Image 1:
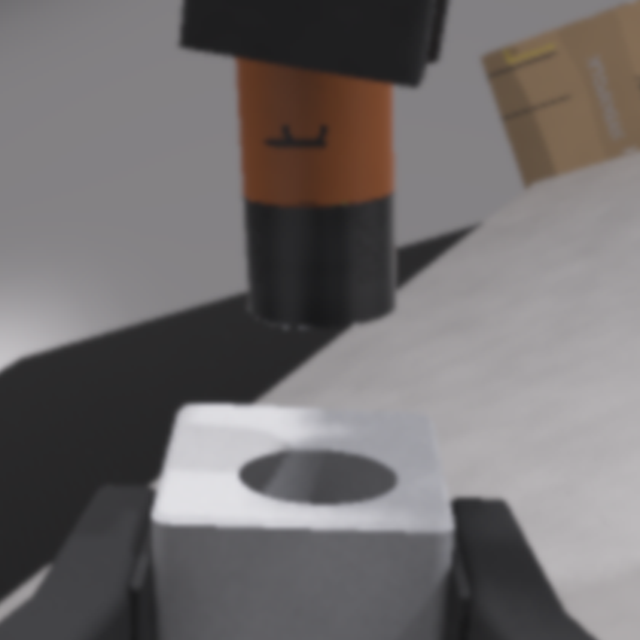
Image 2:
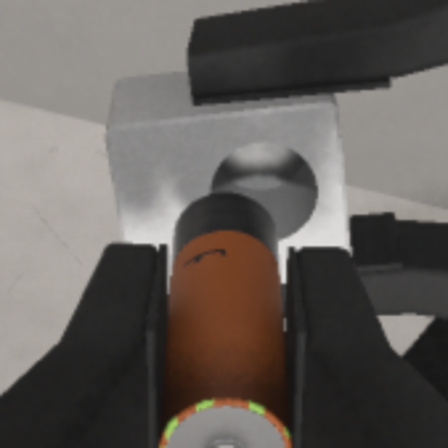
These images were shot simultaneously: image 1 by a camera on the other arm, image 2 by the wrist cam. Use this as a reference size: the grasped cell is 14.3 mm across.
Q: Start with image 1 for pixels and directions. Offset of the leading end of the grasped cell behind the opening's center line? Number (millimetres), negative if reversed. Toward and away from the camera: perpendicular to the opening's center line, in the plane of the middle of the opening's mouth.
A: 6
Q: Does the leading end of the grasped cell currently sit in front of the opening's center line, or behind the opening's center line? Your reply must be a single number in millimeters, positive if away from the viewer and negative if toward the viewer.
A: 6
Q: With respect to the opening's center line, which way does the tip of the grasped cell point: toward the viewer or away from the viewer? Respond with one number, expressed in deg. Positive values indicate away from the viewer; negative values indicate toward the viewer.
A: -0.9
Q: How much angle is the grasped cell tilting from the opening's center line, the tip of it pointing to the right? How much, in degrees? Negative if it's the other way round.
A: 3.9
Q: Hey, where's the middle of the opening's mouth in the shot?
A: [317, 476]
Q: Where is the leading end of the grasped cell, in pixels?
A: [322, 312]
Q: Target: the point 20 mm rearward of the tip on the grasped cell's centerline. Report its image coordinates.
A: [315, 97]
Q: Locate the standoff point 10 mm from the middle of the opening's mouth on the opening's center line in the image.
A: [321, 377]
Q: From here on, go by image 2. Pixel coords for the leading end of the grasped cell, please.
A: [225, 238]
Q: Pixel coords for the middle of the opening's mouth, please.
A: [264, 193]
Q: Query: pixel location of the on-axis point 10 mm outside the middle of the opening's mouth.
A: [266, 220]
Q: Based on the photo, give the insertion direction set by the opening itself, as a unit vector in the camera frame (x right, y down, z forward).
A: [-0.05, -0.47, 0.88]
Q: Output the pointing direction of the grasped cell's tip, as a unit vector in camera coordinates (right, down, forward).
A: [-0.04, -0.53, 0.85]
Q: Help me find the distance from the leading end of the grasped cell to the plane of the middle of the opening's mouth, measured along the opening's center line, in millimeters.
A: 15 mm
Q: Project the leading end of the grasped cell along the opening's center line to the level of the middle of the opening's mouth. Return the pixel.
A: [224, 197]
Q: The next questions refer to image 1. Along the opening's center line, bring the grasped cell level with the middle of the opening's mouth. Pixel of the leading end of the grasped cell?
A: [317, 456]
